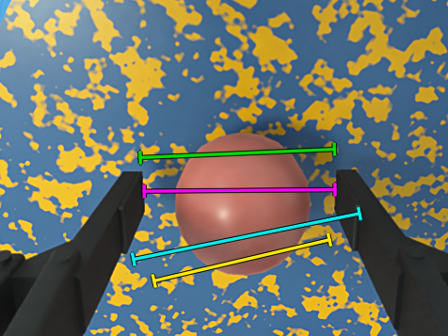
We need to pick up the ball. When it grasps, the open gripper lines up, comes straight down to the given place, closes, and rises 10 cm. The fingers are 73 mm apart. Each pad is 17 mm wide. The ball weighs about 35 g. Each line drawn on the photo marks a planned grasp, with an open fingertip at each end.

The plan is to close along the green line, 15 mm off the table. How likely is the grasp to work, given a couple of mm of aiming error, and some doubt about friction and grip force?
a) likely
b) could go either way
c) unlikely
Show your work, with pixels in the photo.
Open fingertips: (140, 157) and (334, 149)
Way in: clear.
The fingers overlap it by 32 mm from their tips.
Width at the pads: 45 mm
Once gripped, the pads press on it about 10° from head-on.
Weight: about 35 g
Center of mass: (242, 199), 15 mm horizontally from the middle of where it's gripped
The pads can hold that.
Answer: a
